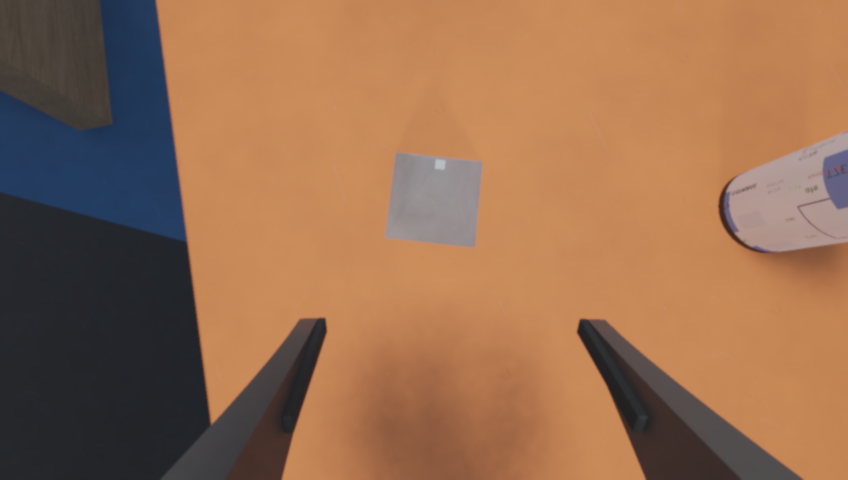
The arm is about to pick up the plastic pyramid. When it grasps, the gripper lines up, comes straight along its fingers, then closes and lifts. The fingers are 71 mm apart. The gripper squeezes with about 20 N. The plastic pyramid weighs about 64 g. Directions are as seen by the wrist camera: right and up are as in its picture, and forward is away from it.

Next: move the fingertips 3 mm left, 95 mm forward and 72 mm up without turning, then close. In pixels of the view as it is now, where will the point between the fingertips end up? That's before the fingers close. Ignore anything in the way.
(433, 148)

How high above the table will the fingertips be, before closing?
43 mm

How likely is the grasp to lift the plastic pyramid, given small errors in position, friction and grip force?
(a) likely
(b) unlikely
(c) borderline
b
